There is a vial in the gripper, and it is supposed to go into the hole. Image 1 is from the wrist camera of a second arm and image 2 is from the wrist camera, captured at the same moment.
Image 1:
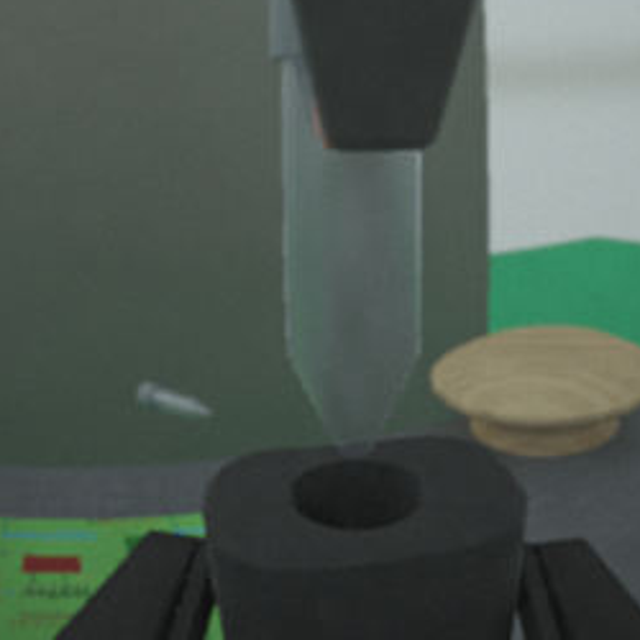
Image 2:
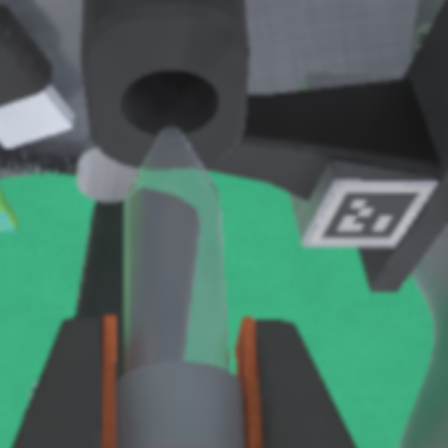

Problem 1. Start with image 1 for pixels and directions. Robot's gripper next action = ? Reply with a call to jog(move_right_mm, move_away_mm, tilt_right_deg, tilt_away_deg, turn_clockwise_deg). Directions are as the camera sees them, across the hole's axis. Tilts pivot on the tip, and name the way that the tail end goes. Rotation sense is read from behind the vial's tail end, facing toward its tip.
jog(0.0, 0.0, 0, 0, 0)
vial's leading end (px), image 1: [355, 449]
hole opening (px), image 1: [356, 492]
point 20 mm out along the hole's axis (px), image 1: [352, 301]
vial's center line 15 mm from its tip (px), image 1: [352, 300]
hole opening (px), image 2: [170, 104]
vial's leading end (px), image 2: [170, 135]
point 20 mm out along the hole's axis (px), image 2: [173, 232]
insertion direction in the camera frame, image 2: [0.01, -0.85, 0.53]
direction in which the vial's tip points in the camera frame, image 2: [0.01, -0.85, 0.53]
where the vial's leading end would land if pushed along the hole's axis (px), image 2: [170, 104]
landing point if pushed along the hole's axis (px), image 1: [356, 492]
